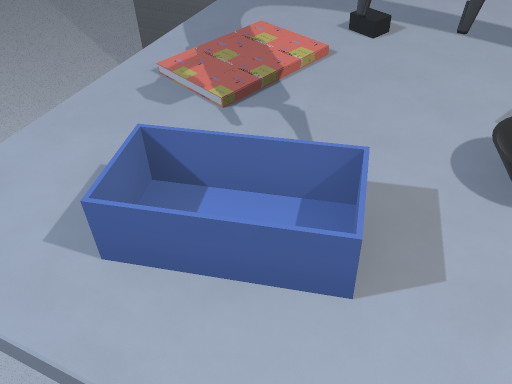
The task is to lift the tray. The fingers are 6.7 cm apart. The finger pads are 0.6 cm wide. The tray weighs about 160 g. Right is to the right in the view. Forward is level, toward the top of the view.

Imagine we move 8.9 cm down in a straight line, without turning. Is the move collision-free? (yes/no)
yes
